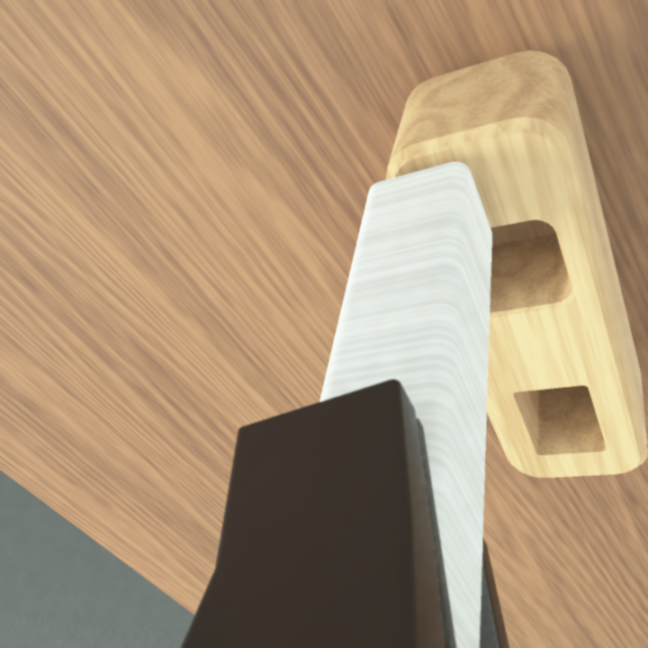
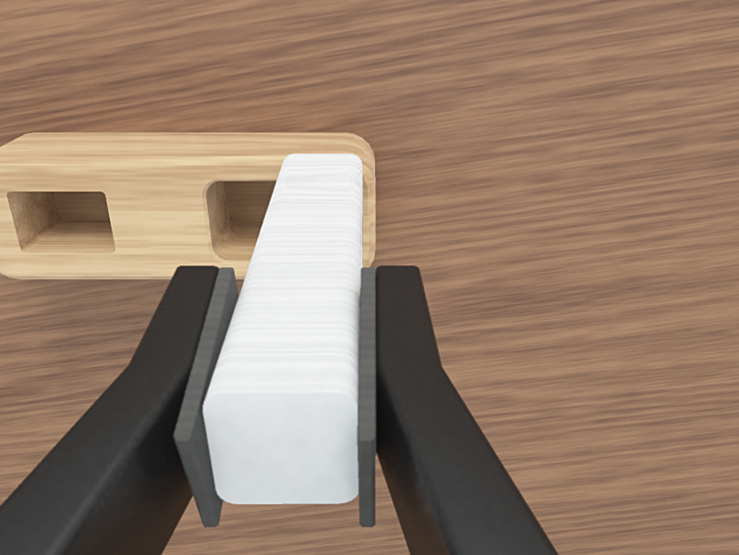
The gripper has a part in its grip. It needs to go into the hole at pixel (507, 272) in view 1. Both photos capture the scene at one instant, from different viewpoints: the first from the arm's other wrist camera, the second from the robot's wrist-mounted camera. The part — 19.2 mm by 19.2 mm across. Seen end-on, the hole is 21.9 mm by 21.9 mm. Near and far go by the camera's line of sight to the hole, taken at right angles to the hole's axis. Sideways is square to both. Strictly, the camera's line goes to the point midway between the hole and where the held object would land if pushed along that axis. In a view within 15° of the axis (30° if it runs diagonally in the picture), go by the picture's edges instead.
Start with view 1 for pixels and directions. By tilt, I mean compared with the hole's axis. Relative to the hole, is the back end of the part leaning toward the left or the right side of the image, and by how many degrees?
Toward the right side, 3 degrees
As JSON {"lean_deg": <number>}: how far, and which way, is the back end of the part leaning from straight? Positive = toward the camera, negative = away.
{"lean_deg": 2}
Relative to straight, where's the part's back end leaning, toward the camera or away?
It's leaning toward the camera.
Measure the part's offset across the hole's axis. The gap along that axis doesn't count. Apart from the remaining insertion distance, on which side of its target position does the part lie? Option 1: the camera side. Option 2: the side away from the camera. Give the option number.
1
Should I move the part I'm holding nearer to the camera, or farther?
I should move it farther.
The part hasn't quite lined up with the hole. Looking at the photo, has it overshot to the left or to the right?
It has overshot to the left.
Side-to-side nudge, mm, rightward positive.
16.0 mm
